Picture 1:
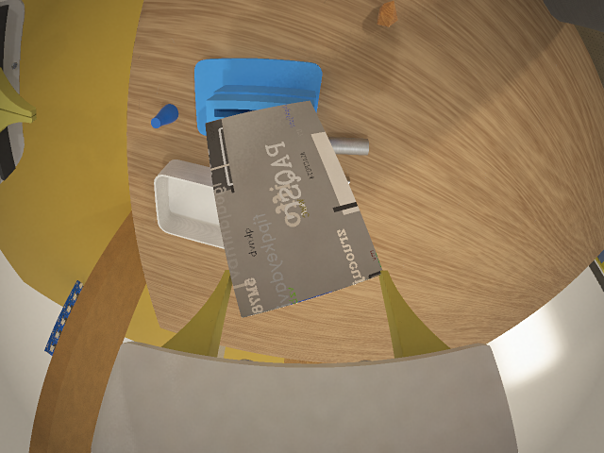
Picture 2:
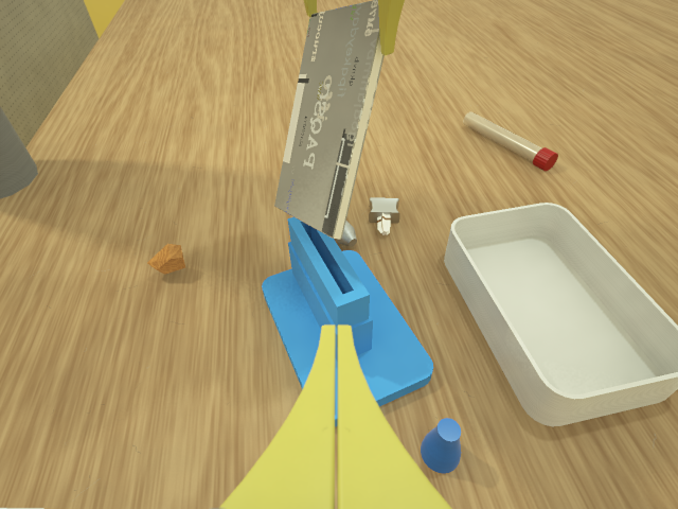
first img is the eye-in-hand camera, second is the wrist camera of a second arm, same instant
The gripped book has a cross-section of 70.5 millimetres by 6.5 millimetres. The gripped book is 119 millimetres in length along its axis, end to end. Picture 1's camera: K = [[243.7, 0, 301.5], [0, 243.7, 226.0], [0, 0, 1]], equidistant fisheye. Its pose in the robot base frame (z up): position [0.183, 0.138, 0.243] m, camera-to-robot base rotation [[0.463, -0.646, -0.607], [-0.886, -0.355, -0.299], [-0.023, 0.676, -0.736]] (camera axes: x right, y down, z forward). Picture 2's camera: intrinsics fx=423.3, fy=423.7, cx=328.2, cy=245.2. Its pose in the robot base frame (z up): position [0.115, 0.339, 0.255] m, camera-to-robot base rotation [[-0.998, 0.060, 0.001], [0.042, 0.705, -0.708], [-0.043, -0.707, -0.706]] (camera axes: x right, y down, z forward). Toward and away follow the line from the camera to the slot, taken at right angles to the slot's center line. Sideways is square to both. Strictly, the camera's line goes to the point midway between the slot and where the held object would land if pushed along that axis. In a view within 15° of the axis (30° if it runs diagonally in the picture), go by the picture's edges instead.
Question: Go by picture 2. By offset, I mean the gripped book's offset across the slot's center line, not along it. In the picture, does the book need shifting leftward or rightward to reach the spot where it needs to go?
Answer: It needs shifting rightward.
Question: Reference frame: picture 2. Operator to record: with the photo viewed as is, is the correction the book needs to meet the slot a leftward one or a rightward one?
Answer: Rightward
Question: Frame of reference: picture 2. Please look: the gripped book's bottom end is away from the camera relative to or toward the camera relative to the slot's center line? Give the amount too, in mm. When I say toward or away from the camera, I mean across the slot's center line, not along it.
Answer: Away, 1.9 mm
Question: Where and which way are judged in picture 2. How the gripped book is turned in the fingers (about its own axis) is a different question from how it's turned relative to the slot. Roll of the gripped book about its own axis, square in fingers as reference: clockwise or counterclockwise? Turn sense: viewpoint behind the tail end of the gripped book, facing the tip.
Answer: Clockwise
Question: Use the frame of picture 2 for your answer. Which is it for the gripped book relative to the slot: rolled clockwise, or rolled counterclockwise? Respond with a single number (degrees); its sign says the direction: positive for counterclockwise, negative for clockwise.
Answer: 7
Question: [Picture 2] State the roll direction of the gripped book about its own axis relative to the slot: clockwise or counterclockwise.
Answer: Counterclockwise
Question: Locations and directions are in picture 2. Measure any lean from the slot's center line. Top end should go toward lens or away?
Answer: toward
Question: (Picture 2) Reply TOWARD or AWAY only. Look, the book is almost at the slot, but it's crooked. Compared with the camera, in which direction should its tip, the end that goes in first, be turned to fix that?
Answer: AWAY
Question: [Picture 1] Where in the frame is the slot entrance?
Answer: [257, 114]
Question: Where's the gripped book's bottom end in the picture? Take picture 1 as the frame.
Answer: [258, 112]
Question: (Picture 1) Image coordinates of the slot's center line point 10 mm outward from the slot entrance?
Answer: [255, 118]
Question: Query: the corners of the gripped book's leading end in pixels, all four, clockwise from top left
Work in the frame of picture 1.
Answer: [205, 123], [309, 100], [308, 106], [207, 128]
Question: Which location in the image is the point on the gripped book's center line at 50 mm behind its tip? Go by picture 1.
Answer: [276, 173]
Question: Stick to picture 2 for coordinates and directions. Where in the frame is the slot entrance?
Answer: [324, 253]
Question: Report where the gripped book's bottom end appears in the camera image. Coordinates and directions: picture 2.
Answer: [304, 221]
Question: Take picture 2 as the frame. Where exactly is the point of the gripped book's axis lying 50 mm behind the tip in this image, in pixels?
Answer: [322, 137]
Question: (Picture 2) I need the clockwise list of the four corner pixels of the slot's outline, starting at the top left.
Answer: [300, 221], [309, 218], [353, 290], [342, 294]
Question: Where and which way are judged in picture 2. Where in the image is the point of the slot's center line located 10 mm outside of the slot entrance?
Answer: [324, 242]
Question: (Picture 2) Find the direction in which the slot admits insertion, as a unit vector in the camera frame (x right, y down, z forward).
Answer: [0.04, 0.71, 0.71]
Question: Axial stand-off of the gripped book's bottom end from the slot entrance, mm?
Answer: 27.4 mm
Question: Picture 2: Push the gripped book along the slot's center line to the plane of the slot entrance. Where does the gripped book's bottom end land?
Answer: [308, 252]
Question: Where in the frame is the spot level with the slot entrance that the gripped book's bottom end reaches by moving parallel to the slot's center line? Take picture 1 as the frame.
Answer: [264, 103]
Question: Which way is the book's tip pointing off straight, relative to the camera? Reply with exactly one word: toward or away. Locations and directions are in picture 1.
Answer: toward
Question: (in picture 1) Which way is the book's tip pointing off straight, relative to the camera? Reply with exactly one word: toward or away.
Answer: toward
